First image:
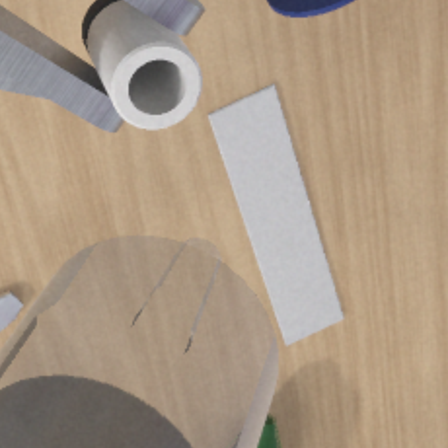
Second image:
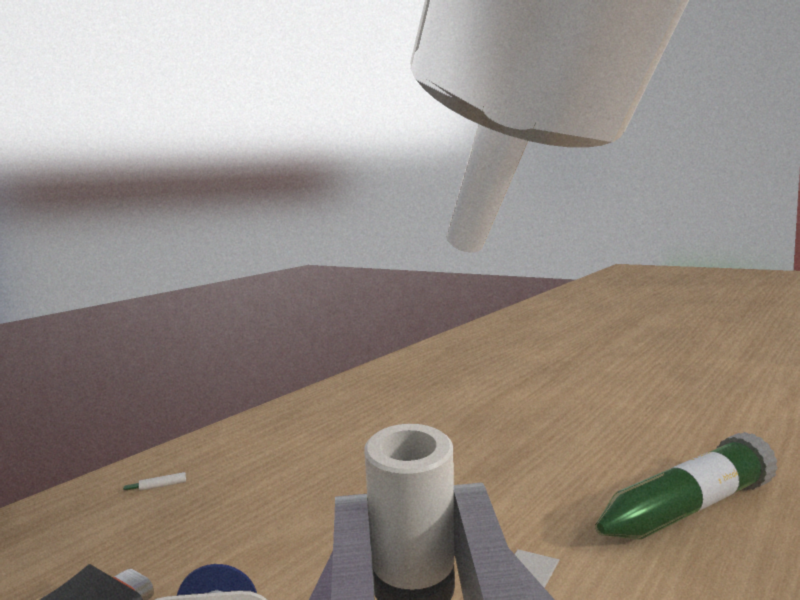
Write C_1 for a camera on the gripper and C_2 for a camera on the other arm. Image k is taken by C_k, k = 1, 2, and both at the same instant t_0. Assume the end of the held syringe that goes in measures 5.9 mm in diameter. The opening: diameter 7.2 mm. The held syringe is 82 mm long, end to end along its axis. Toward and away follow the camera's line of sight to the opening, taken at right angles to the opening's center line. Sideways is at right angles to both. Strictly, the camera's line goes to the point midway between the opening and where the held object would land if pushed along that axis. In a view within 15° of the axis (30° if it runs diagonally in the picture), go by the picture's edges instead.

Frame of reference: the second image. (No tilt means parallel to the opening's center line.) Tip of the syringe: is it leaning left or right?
Left.

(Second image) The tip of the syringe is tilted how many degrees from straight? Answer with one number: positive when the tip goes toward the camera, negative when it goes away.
-21°

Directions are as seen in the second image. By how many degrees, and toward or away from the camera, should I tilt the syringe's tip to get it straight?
21 degrees, toward the camera.

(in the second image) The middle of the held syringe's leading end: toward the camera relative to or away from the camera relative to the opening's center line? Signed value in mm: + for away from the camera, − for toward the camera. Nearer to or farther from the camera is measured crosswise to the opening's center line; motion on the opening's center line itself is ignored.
6

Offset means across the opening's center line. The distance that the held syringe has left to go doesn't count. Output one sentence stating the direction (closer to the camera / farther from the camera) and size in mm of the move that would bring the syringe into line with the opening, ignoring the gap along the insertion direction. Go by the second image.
Move it 6 mm closer to the camera.

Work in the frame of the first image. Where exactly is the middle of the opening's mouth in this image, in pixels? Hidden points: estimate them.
(157, 87)

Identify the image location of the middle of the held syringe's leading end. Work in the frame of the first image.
(199, 257)

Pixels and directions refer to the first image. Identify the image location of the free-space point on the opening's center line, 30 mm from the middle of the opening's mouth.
(221, 195)

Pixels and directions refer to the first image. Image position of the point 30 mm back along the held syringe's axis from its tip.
(125, 405)

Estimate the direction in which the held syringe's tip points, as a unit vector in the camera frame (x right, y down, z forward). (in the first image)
[0.33, -0.37, 0.87]

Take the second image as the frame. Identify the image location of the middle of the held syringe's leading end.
(464, 240)

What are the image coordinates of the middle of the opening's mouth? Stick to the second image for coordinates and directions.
(408, 444)

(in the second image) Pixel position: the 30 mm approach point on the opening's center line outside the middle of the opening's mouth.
(399, 213)

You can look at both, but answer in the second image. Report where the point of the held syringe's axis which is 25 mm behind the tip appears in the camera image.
(536, 39)

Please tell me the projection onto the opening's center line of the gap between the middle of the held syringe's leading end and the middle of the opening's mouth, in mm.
25 mm

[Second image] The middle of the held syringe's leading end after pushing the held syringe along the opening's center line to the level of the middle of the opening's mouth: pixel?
(465, 419)

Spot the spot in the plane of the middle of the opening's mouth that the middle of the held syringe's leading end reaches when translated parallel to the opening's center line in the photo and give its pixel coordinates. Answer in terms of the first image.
(150, 161)

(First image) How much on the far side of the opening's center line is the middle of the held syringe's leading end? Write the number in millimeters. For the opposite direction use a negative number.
8

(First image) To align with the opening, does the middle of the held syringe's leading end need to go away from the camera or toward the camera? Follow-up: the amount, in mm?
toward, 8 mm
